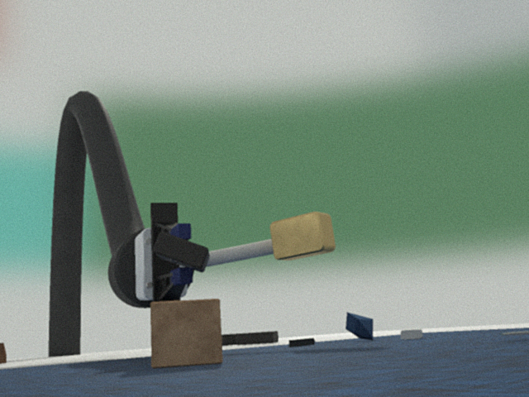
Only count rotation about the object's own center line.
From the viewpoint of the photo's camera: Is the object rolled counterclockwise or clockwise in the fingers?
Clockwise
